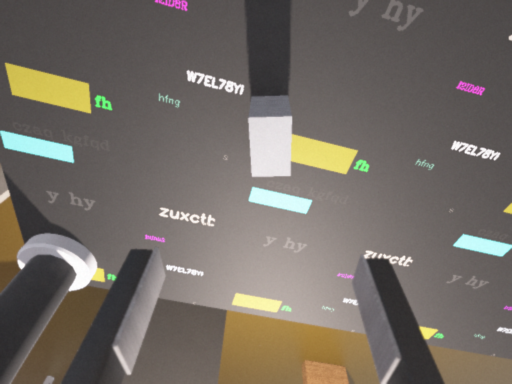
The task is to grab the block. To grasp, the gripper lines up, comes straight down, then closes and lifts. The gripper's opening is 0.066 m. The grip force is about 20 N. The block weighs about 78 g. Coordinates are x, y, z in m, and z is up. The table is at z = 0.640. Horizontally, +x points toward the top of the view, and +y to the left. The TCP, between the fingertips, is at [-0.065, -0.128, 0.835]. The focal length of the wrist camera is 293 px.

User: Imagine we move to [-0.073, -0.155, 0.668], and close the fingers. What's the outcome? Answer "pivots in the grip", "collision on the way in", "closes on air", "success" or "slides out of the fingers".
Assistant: collision on the way in

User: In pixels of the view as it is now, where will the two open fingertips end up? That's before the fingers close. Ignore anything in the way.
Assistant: [257, 113] and [337, 115]

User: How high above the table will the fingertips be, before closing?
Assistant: 0.028 m

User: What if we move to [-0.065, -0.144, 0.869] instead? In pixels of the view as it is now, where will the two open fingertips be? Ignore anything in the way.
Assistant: [187, 367] and [457, 379]

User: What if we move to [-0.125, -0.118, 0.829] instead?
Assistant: [169, 335] and [307, 341]

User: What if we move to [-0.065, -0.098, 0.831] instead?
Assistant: [82, 249] and [266, 256]

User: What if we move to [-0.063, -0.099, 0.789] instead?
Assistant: [129, 181] and [269, 185]
